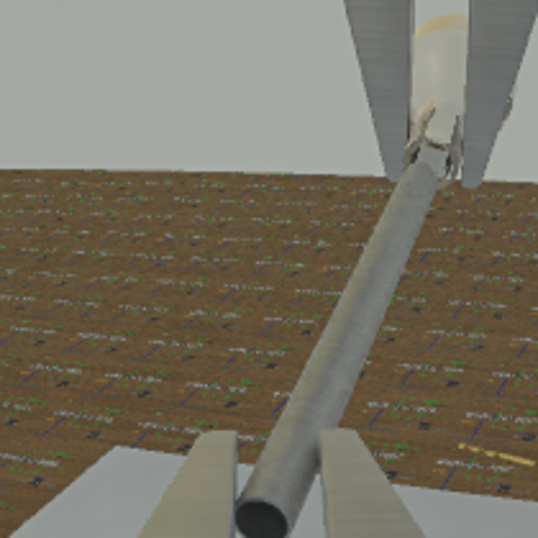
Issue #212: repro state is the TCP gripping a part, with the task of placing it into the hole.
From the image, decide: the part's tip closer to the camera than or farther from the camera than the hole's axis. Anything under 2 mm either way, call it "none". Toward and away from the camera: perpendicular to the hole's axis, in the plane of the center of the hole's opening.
closer
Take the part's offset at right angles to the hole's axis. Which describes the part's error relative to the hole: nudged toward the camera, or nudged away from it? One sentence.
It's nudged toward the camera.
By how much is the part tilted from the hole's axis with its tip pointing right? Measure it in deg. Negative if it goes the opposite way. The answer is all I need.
3
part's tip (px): [420, 179]
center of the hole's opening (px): [431, 163]
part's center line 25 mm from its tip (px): [400, 223]
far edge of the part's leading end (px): [415, 196]
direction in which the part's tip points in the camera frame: [0.29, -0.47, 0.84]
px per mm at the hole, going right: 4.1
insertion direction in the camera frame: [0.24, -0.48, 0.85]
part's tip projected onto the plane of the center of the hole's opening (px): [431, 142]
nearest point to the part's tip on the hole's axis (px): [419, 202]
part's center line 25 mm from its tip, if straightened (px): [406, 224]
